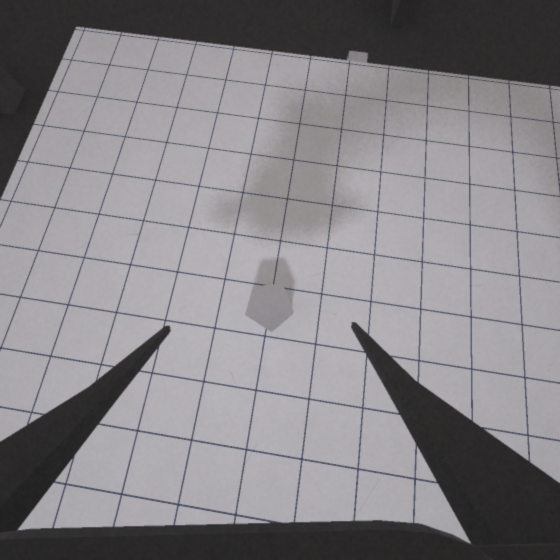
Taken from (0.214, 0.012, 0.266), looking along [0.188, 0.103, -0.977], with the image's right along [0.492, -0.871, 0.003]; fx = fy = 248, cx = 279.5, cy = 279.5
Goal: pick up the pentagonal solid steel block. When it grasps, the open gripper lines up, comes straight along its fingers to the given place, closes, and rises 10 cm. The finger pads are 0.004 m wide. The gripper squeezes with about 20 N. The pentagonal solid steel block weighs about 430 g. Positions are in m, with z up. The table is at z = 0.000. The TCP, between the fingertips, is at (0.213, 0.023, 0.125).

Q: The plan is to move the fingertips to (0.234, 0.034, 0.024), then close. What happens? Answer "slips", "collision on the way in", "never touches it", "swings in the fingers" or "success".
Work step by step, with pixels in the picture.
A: Open fingertips: (218, 306) and (321, 304)
Their height above the table: 0.024 m
Way in: clear.
The fingers overlap it by 0.025 m from their tips.
Width at the pads: 0.043 m
Once gripped, the pads press on it head-on.
Weight: about 430 g
Center of mass: (269, 307)
The pads can hold that.
Answer: success
